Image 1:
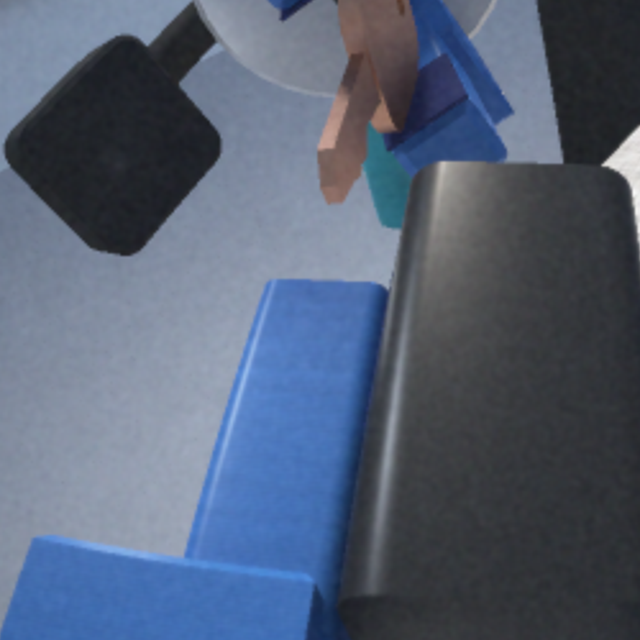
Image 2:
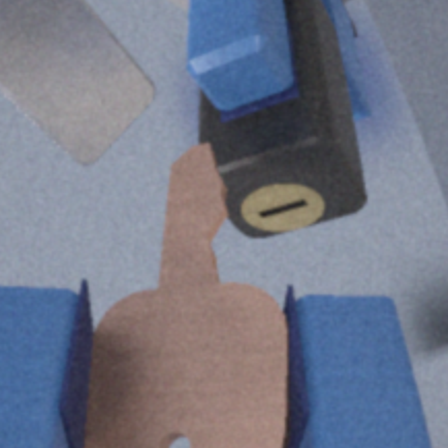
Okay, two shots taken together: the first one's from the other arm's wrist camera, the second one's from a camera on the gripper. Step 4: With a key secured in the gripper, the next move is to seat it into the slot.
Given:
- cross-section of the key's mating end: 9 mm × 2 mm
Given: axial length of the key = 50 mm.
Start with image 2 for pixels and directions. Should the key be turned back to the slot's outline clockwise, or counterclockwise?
counterclockwise
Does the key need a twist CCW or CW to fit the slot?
It needs a 10° twist CCW.
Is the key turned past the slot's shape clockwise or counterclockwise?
clockwise
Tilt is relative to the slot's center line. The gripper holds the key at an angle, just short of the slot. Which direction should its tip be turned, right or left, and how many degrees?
Left, 3 degrees
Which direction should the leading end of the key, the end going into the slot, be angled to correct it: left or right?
left
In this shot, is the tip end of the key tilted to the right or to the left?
It's tilted to the right.
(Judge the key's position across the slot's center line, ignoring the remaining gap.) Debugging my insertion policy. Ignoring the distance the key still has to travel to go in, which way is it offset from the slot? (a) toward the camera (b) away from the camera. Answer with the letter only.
a
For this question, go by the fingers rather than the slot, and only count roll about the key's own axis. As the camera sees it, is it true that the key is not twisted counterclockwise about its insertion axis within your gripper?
No
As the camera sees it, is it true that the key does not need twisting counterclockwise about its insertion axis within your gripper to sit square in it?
Yes
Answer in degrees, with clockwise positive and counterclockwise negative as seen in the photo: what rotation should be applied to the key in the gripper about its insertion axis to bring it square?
+21°
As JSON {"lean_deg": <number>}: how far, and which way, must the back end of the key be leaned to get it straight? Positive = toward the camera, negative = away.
{"lean_deg": 2}
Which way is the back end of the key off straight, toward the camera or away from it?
Away from the camera, by 2°.
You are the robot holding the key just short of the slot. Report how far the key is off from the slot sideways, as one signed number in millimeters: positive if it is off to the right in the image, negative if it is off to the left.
-12.7 mm
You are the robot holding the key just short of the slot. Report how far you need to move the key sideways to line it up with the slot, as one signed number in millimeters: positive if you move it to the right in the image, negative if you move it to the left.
+12.7 mm
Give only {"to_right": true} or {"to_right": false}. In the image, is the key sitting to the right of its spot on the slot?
{"to_right": false}
